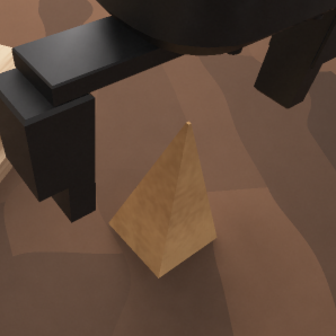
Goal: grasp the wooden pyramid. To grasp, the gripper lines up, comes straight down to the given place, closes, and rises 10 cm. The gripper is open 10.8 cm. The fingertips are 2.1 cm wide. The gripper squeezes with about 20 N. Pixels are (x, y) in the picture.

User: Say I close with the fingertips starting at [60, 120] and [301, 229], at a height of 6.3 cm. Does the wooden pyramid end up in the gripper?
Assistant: No
